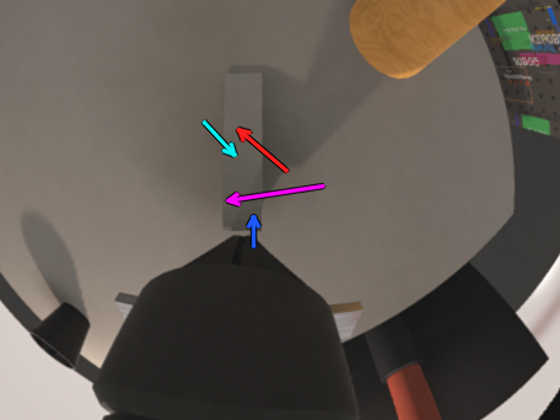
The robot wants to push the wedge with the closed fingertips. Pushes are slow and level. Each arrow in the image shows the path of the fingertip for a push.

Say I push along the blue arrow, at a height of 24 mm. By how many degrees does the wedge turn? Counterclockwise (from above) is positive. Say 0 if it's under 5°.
0
